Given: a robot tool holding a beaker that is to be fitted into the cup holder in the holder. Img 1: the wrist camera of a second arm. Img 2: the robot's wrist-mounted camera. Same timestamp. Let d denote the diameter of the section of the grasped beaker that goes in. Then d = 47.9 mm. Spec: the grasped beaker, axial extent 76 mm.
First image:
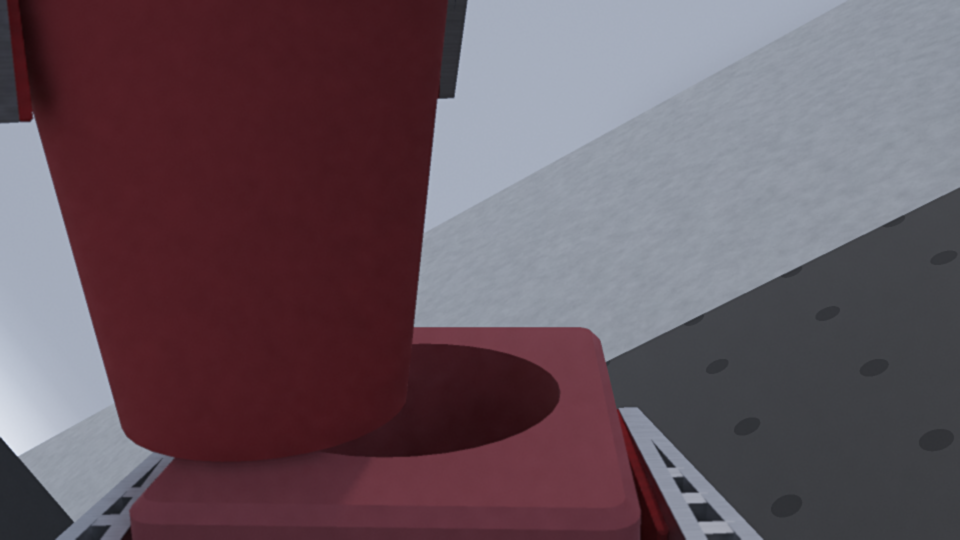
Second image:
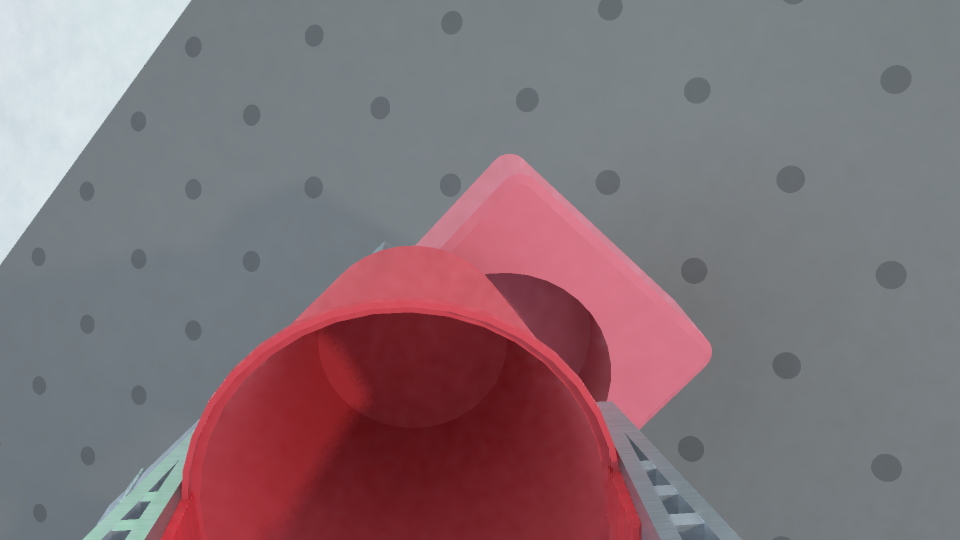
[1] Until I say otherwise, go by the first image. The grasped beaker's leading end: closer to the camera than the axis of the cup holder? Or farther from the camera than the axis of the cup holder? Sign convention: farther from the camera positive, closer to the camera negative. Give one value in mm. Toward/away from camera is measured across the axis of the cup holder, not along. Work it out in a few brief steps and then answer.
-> The first image: leading end at (268, 401), cup holder at (407, 391)
The second image: leading end at (413, 340), cup holder at (501, 378)
Let g be the gap along the axis, d the offset away from the first image's camera, and s the offset to the right in the first image
s ≈ -24.2 mm
In the first image it looks -0.5 mm out along the axis: 0.93 g + 0.35 d + 0.03 s = -0.5
In the second image it looks -13.0 mm out along the axis: 0.4 g - 0.7 d + 0.59 s = -13.0
Solving: g = 0.8 mm, d = -1.4 mm
=> -1.4

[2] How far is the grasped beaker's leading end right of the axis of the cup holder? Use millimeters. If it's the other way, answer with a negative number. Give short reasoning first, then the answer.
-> Leading end at (268, 401), cup holder at (407, 391)
Gap along the axis ≈ 0.7 mm
Pushed straight in, it lands at (268, 404)
Its miss has a component of 138.8 px left
Scale that way ≈ 5.74 px/mm
Offset = 138.8 / 5.74 = 24.2 mm
=> -24.2

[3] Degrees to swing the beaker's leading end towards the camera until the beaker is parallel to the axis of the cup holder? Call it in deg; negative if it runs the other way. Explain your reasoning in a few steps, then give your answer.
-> Leading end at (268, 401)
50 mm back along its center line: (246, 109)
If it were straight, that would be at (246, 109)
The difference has a component of 0.0 px farther from the camera
At about 0.59 px/mm, that's 0.0 / 0.59 = 0.0 mm
Its rear end leans asin(0.0 / 50) = 0° that way
=> 0
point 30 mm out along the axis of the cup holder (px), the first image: (400, 226)
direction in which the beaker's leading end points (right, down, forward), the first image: [0.02, 0.97, 0.23]
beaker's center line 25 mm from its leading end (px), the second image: (411, 381)
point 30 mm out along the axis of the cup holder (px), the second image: (512, 433)
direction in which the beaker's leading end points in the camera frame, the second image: [-0.05, -0.28, 0.96]
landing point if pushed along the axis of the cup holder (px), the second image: (413, 339)
